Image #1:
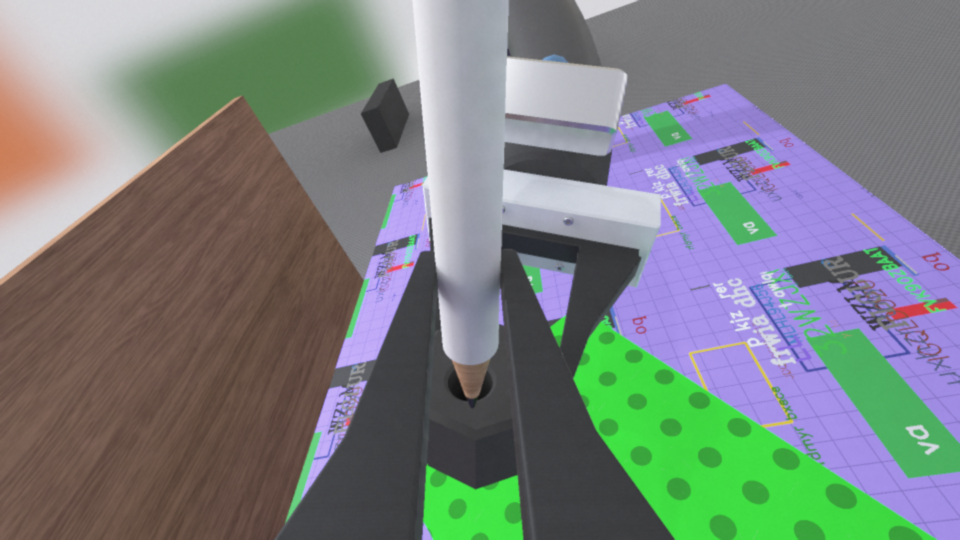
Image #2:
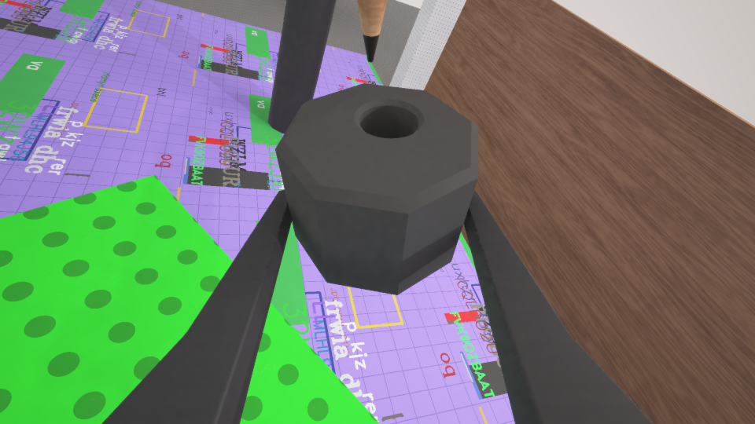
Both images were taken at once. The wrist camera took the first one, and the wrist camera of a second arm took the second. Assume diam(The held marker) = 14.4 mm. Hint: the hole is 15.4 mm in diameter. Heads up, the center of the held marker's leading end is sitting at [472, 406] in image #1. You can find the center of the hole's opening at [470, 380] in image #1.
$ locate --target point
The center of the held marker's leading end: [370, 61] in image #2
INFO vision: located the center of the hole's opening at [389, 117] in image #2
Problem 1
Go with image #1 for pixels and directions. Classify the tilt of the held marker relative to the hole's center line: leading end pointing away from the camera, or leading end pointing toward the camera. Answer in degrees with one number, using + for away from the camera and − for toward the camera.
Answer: 0.0
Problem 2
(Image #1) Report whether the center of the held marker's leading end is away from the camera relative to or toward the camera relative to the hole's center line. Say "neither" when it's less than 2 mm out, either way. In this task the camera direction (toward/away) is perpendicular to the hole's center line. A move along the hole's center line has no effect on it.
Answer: Toward
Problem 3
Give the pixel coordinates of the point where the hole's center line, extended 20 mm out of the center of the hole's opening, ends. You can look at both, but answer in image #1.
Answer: [469, 340]
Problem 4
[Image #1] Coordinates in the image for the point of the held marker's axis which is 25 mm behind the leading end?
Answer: [470, 352]
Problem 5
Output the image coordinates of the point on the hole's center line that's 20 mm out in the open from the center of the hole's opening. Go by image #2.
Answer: [394, 36]
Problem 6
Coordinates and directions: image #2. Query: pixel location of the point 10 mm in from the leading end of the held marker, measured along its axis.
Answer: [371, 20]
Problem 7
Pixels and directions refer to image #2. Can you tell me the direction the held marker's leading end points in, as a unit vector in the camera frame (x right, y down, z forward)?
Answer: [-0.04, 0.67, 0.74]
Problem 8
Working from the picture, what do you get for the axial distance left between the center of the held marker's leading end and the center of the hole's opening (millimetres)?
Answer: 7.7
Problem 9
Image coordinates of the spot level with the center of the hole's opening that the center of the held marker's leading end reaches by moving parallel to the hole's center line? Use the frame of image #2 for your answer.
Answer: [370, 88]
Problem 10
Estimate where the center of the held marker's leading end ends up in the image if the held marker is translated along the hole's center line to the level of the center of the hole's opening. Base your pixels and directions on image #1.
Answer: [472, 420]
